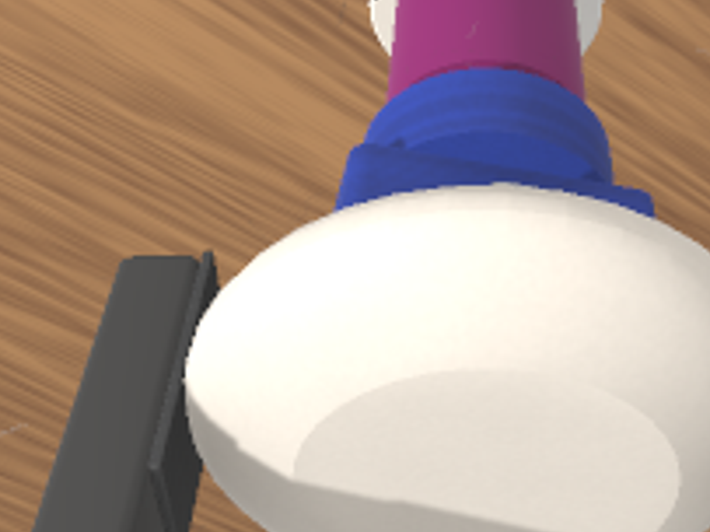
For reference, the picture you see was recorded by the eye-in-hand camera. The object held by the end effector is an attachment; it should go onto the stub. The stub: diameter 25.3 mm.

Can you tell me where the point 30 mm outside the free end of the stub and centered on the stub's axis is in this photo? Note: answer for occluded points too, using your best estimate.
[486, 375]

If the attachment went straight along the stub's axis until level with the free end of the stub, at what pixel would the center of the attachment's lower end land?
[486, 136]

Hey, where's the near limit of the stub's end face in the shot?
[486, 60]

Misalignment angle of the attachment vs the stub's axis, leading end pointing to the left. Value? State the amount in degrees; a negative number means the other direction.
0.0

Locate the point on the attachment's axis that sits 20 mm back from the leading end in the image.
[486, 312]

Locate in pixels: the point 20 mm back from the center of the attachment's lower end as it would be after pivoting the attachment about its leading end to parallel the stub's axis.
[486, 312]

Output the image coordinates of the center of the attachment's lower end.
[486, 158]

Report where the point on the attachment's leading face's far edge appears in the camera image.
[486, 241]

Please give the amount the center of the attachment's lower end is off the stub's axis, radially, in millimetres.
0.0
